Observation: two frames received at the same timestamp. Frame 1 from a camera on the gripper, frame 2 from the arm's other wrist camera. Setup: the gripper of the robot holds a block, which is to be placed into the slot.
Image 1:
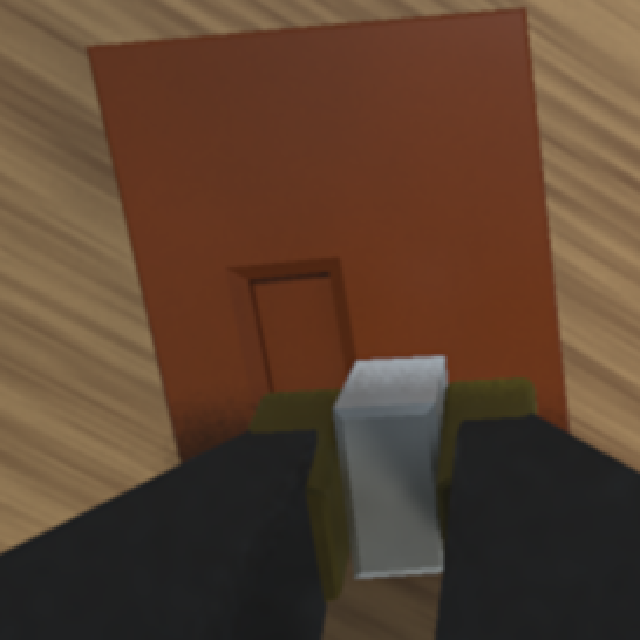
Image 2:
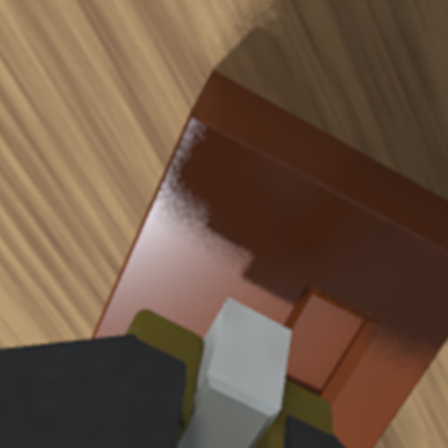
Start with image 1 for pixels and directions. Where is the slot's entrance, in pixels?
(298, 348)
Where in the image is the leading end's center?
(409, 432)
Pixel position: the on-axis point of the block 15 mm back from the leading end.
(398, 474)
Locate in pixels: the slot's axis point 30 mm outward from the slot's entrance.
(252, 410)
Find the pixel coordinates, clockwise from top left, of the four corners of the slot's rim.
(244, 282), (326, 274), (350, 412), (271, 420)
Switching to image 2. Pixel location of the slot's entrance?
(314, 356)
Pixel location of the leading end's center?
(231, 358)
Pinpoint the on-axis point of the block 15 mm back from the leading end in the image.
(217, 418)
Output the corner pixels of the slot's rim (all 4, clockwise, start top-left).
(311, 300), (367, 327), (316, 408), (263, 383)
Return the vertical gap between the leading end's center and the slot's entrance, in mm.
22.6
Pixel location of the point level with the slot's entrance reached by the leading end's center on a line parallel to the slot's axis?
(248, 286)
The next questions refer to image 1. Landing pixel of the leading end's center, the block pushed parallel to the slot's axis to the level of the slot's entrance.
(421, 383)
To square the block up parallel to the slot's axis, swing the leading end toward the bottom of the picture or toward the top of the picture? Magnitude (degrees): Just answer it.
0°
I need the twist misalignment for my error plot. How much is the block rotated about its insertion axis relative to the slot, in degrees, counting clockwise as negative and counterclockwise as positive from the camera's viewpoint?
-3°
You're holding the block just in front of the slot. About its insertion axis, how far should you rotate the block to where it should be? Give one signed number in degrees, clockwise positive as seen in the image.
-3°
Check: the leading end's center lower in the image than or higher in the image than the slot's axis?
lower
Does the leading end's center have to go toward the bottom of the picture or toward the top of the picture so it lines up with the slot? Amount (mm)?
5.0 mm up
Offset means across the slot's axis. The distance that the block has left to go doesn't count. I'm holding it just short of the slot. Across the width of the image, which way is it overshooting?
To the right.
